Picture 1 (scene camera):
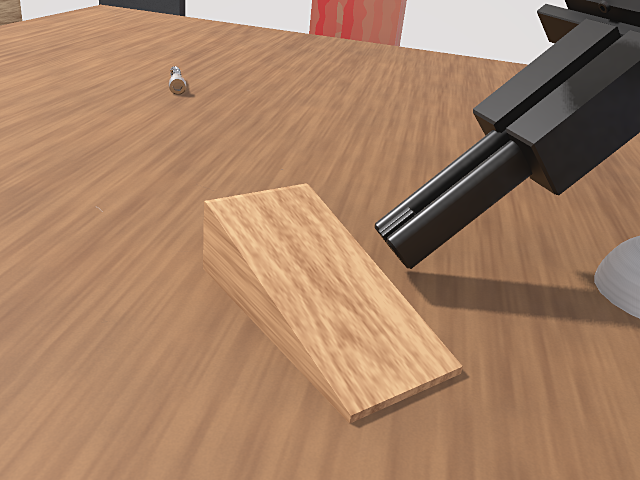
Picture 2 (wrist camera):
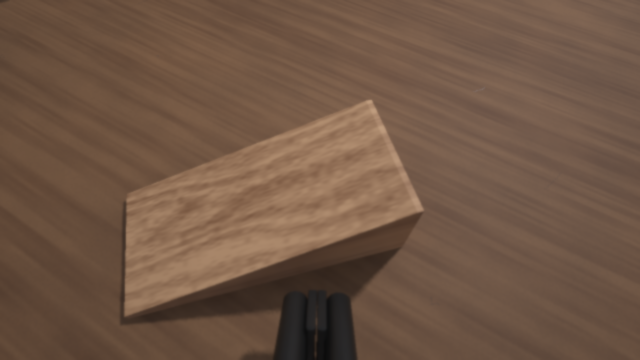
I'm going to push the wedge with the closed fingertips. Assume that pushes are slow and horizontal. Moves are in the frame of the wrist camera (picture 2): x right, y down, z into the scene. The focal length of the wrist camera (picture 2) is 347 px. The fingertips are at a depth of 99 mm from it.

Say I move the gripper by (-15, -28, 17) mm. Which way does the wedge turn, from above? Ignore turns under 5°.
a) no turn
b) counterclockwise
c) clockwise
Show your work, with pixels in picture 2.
The push goes from (316, 315) to (272, 211).
In picture 2, it goes mostly up.
The center of mass is at (294, 201). Projected to the push's height, it's at (293, 196).
The push's line passes left of the center of mass.
Pushing up, left of the center of mass, turns it clockwise.
Answer: c
